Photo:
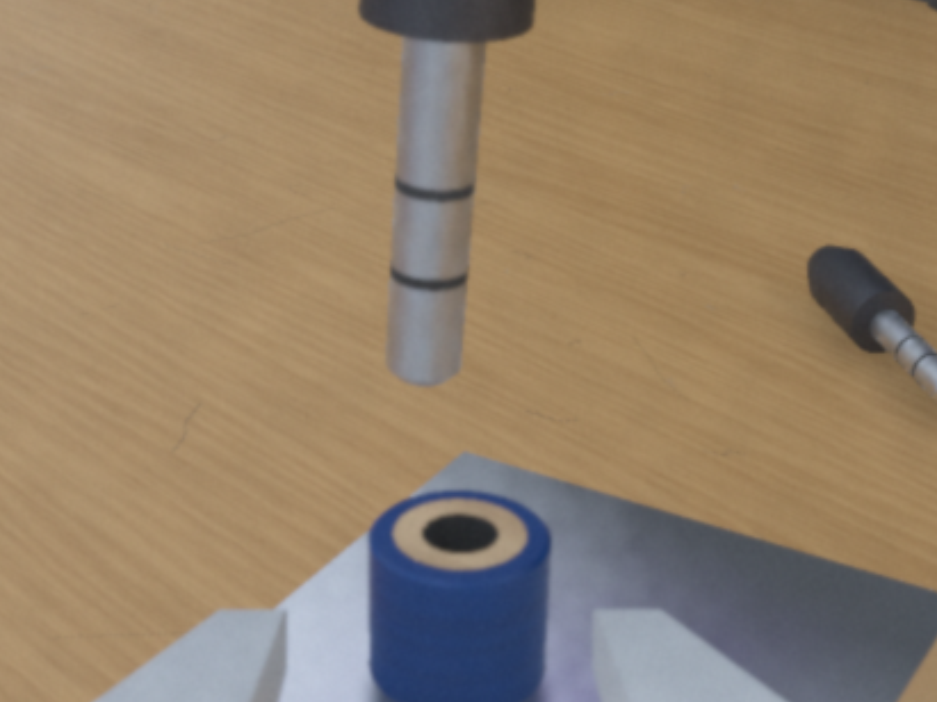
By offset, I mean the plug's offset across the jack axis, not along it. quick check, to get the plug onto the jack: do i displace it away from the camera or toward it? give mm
toward the camera, 2.7 mm
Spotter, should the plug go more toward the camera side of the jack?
Yes
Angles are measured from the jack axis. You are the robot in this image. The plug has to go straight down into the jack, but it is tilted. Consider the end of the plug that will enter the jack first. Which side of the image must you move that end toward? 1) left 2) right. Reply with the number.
2
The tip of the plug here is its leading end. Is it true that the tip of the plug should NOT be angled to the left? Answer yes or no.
yes
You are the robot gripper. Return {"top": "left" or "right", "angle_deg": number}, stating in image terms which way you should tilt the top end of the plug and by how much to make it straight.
{"top": "left", "angle_deg": 3}
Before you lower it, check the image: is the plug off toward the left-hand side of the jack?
Yes
